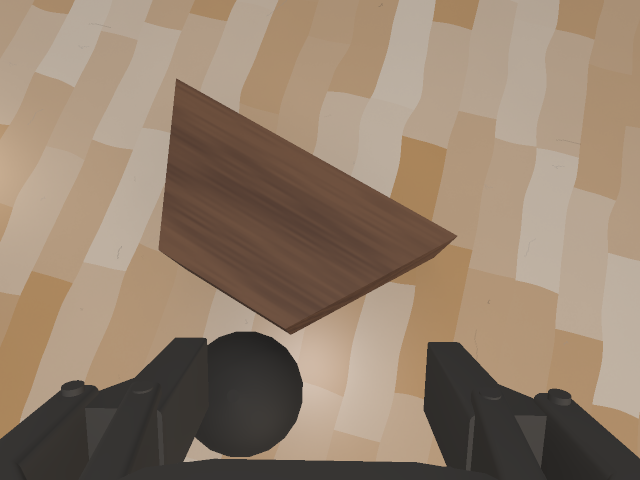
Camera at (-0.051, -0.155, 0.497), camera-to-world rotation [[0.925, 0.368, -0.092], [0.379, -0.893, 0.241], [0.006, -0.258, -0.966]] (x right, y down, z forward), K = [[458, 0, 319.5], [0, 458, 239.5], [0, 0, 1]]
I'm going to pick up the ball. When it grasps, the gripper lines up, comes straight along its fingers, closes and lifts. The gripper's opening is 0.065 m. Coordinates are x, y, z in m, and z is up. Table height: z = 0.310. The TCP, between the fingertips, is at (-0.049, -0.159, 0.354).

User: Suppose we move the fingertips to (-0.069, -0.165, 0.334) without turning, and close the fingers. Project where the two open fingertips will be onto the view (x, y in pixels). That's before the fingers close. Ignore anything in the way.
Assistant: (162, 367) and (352, 370)

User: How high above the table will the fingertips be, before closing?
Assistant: 0.024 m

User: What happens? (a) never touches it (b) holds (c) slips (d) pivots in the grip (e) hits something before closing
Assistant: b

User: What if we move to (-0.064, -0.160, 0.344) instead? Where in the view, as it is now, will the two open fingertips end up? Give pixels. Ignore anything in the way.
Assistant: (172, 356) and (373, 360)

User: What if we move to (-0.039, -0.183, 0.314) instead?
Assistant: (229, 445) and (406, 448)

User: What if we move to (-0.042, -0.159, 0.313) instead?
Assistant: (250, 378) and (419, 381)

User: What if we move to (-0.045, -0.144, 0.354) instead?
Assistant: (240, 333) and (453, 337)

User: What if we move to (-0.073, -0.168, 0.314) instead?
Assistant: (166, 368) and (335, 371)
